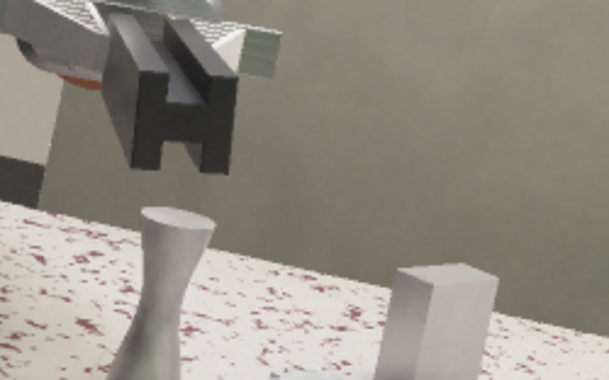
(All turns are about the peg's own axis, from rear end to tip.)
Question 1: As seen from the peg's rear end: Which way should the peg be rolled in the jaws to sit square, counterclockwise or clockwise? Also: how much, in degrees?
Counterclockwise, 6°
